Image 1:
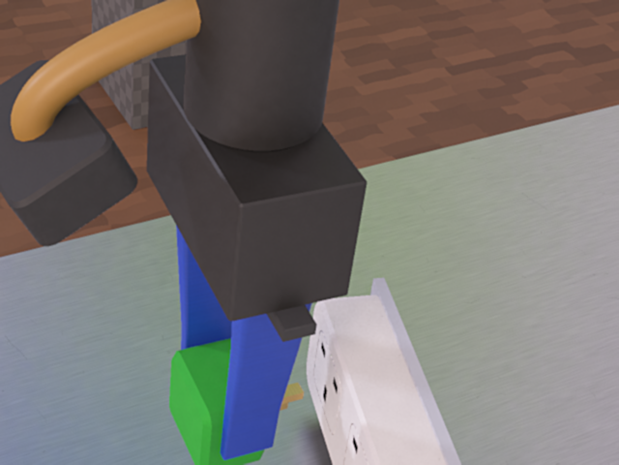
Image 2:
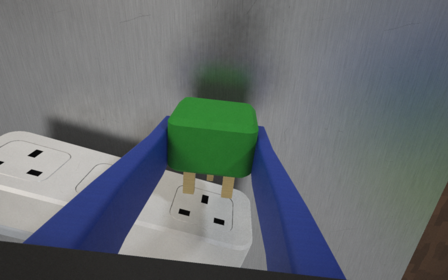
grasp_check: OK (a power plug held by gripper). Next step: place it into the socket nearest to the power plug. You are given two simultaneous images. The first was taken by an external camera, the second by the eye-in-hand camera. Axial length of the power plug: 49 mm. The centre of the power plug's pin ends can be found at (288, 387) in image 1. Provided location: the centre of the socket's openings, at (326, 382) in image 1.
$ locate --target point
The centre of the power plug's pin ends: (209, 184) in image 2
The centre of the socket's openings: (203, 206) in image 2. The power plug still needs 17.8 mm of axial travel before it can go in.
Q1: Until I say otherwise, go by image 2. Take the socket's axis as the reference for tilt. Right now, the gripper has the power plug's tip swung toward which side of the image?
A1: Right
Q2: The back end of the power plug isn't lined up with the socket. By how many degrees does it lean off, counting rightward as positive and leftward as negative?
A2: -11°
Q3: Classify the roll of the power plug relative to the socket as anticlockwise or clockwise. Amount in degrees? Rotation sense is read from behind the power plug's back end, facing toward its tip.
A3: 0°
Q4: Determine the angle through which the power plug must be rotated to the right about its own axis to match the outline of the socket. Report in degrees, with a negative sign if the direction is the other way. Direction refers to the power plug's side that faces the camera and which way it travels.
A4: 0
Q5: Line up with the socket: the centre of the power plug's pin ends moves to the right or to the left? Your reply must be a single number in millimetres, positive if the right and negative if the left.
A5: 1
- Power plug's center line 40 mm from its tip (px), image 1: (204, 409)
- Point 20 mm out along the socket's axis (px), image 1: (283, 386)
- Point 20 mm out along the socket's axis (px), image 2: (211, 182)
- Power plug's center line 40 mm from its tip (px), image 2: (214, 124)
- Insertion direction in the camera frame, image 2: [-0.29, 0.86, 0.43]
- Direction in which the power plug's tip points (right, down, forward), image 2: [-0.10, 0.89, 0.44]
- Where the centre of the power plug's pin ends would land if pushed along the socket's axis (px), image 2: (201, 206)
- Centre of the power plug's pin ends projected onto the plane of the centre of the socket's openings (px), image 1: (327, 383)
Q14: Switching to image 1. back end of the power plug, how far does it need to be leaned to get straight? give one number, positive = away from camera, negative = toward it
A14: +8°
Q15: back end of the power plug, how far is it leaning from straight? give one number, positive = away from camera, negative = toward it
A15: -8°
